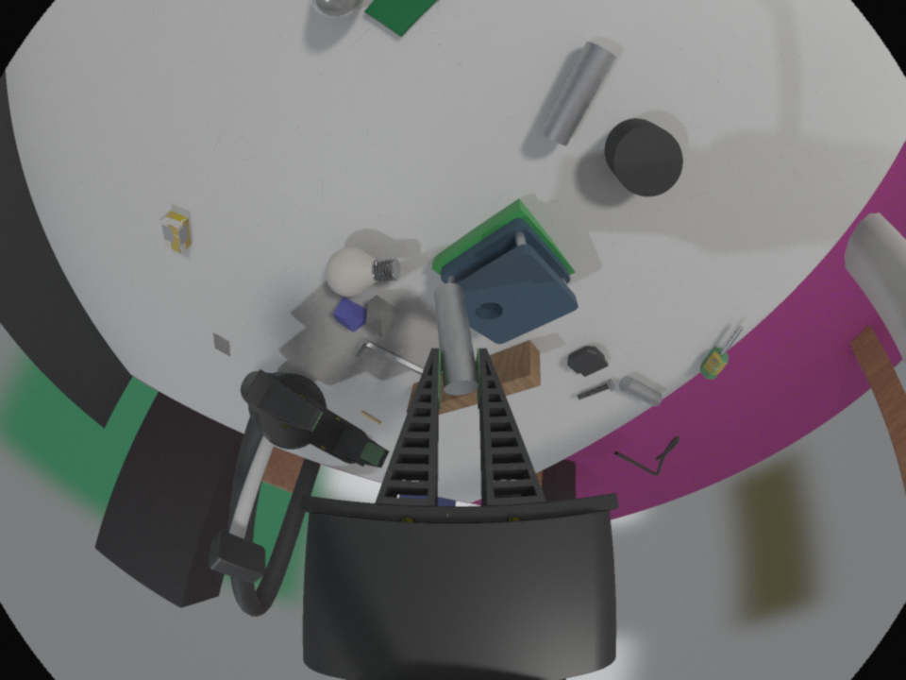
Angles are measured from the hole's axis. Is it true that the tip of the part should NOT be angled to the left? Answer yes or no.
yes
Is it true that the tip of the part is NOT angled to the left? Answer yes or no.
no
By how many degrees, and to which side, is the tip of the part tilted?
6° to the left
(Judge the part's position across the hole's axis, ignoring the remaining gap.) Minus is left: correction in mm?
20.8 mm
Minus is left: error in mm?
-20.8 mm
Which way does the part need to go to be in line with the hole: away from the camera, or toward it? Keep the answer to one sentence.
It needs to go away from the camera.
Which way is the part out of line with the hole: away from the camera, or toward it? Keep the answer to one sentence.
It is out of line toward the camera.
